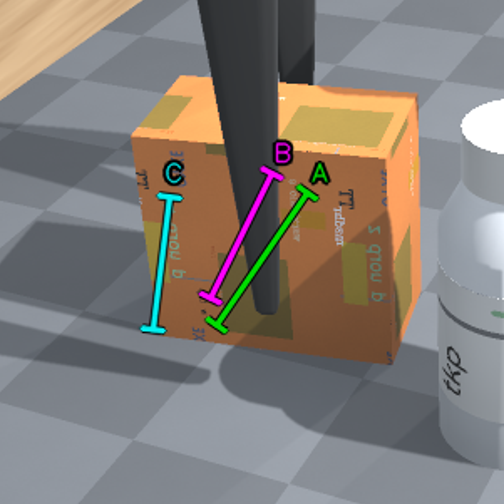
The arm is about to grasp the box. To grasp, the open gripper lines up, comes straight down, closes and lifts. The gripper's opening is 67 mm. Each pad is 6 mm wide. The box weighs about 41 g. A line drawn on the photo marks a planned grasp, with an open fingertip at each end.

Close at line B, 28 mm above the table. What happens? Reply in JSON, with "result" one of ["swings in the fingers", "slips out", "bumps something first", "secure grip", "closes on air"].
{"result": "secure grip"}
